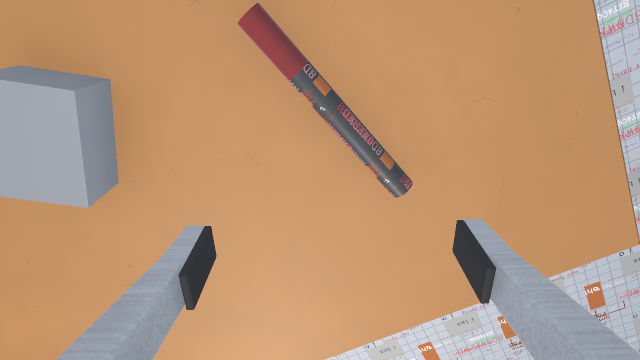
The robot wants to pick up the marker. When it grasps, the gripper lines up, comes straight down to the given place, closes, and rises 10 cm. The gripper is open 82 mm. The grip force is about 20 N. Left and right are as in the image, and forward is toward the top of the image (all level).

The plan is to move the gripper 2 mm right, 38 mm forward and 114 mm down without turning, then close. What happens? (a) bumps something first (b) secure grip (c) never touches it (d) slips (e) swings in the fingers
b
